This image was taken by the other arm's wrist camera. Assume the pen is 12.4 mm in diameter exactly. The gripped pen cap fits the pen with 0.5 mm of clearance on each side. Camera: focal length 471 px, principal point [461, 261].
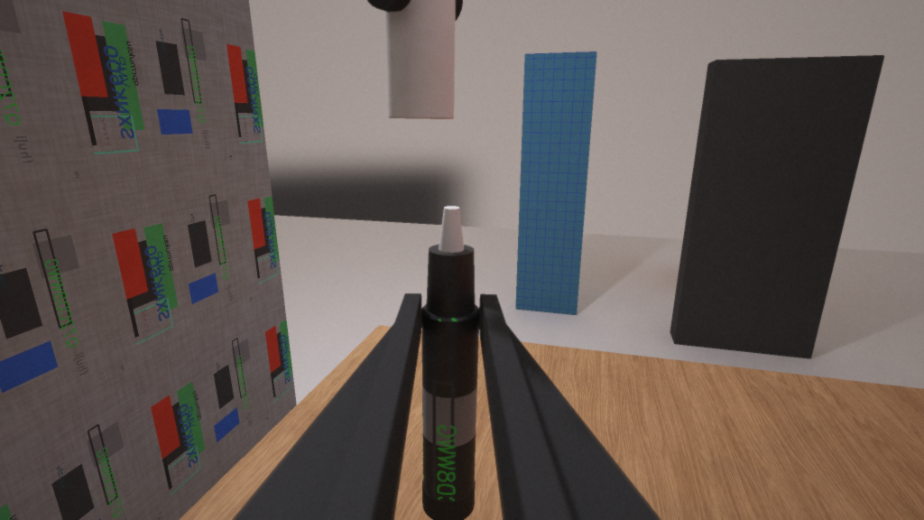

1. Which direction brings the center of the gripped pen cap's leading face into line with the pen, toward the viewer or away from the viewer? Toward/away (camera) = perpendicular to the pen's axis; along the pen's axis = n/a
toward

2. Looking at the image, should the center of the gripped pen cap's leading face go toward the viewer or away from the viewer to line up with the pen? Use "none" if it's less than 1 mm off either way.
toward

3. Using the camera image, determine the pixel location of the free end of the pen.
[451, 207]

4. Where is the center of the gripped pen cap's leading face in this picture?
[421, 118]

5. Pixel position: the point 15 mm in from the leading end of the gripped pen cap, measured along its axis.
[420, 50]

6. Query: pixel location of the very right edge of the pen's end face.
[459, 207]

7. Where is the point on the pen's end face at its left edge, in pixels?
[444, 207]

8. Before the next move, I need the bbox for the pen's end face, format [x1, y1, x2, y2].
[444, 206, 459, 209]

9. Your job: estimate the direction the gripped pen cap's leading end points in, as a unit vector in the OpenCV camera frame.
[-0.02, 0.96, 0.29]

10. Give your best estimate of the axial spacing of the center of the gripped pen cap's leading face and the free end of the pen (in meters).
0.020

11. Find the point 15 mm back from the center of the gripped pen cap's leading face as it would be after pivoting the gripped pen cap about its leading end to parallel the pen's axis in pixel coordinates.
[420, 50]

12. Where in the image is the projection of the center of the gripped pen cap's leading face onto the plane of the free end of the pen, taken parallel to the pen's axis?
[421, 202]
